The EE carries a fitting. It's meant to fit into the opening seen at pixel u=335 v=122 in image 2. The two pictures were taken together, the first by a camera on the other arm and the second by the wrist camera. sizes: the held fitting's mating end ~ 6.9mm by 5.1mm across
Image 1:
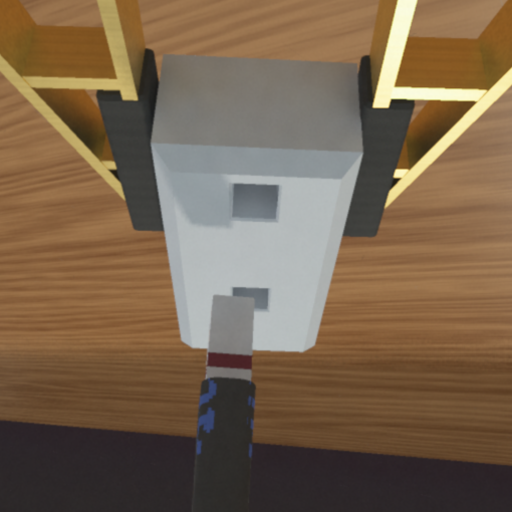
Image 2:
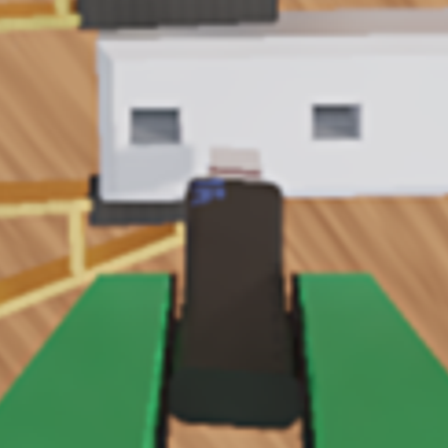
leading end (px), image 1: (231, 308)
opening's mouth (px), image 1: (250, 299)
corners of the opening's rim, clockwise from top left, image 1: (231, 287), (269, 289), (267, 311), (232, 309)
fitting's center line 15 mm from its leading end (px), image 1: (224, 426)
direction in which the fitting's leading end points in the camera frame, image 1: [0.02, -0.83, 0.56]
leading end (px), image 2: (233, 164)
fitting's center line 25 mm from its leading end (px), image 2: (234, 247)
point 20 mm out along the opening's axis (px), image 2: (355, 177)
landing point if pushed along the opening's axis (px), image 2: (230, 140)
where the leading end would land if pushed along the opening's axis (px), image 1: (234, 248)
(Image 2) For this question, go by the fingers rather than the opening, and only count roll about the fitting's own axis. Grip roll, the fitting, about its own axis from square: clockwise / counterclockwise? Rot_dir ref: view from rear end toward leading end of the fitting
clockwise
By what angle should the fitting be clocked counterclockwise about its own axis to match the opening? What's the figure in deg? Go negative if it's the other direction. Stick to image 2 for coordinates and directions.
4
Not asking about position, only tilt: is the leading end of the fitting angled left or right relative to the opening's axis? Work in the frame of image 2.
right
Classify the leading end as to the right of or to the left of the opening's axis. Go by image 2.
left
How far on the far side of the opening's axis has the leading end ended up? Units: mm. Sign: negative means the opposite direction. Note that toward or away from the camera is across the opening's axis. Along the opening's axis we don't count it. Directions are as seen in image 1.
-14.7
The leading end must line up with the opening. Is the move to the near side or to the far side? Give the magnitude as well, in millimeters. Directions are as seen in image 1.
far side, 14.7 mm
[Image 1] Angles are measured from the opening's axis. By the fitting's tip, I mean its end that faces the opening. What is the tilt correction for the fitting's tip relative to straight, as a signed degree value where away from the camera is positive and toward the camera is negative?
-3°
